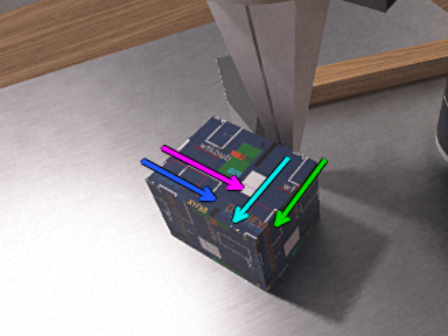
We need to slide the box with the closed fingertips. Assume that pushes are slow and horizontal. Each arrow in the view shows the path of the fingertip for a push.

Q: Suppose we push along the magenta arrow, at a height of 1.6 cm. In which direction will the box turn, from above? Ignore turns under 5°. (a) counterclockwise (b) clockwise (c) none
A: b
